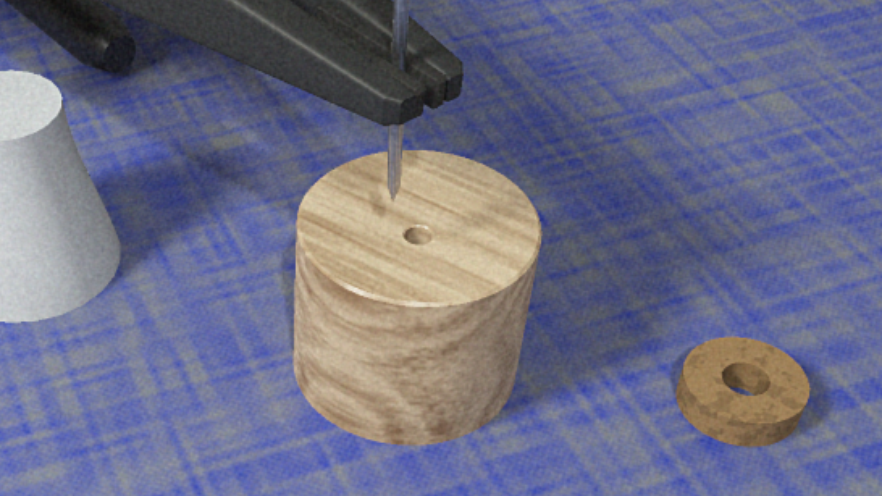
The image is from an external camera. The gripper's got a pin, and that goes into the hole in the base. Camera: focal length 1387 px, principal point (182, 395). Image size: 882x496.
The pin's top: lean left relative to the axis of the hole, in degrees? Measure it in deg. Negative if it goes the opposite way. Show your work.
Lower end at (393, 200)
30 mm back along its center line: (401, 9)
If it were straight, that would be at (410, 3)
The difference has a component of 8.2 px left
At about 8.45 px/mm, that's 8.2 / 8.45 = 1.0 mm
Its top leans asin(1.0 / 30) = 2° that way, so its lower end points right
=> 2

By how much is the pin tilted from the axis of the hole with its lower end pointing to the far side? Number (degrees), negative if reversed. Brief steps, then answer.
If it were straight, the pin would be seen about 51° from end-on
It's seen about 49° from end-on
Its top leans 51 - 49 = 2° to the near side, so its lower end points to the far side
=> 2

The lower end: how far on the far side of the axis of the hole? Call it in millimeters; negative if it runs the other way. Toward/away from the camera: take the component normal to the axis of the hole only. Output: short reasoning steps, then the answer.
Lower end at (393, 200), hole at (418, 234)
Gap along the axis ≈ 9.7 mm
Pushed straight in, it lands at (388, 254)
Its miss has a component of 22.4 px to the near side
Scale that way ≈ 4.61 px/mm
Offset = 22.4 / 4.61 = 4.9 mm
=> -4.9

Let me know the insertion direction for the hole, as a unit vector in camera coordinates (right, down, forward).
[0.04, 0.69, 0.73]
